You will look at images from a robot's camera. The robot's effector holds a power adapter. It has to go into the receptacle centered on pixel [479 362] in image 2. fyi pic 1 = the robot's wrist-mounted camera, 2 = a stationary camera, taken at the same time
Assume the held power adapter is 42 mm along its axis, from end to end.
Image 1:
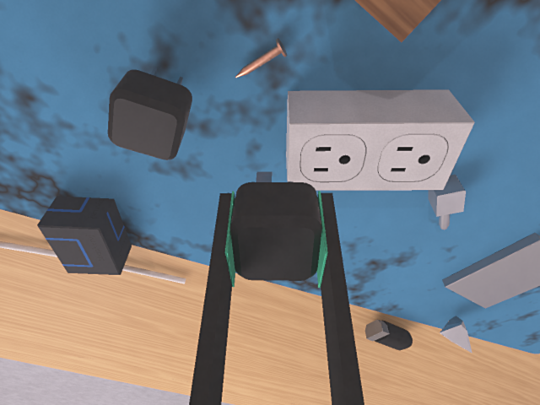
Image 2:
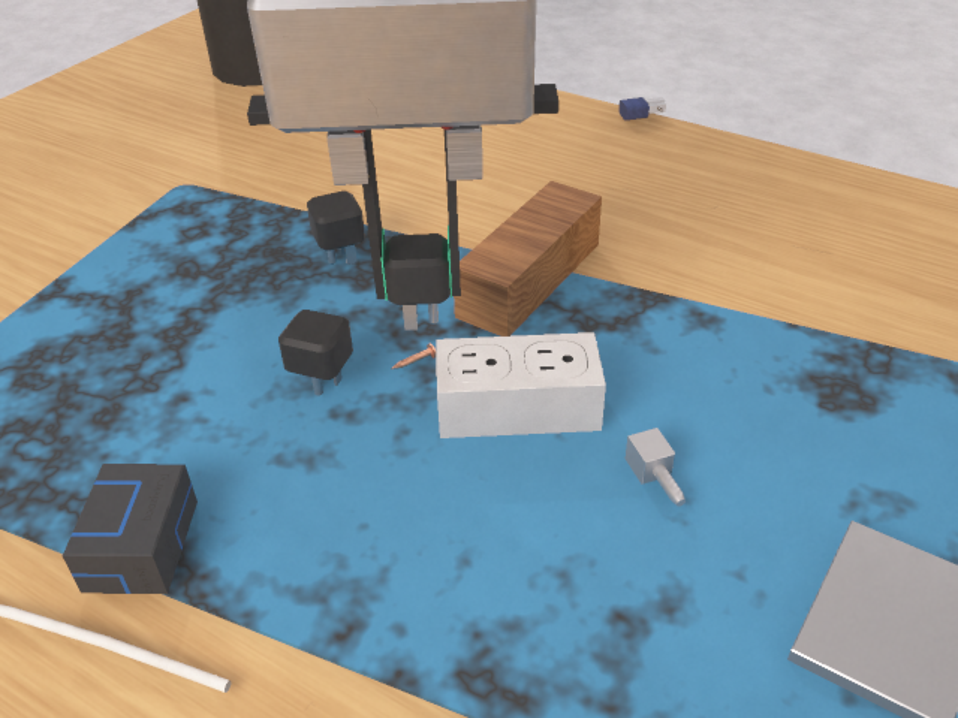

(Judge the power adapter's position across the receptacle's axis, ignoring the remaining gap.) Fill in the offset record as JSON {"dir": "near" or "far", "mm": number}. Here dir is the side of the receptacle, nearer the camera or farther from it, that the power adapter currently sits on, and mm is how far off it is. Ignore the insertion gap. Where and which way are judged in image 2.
{"dir": "far", "mm": 5.0}

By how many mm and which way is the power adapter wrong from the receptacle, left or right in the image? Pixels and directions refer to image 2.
27.5 mm left

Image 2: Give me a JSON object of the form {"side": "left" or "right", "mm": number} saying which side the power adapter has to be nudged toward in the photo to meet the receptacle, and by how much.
{"side": "right", "mm": 27.5}

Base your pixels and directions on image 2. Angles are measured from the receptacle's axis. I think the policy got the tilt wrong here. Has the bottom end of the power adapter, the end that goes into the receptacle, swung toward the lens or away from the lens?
toward
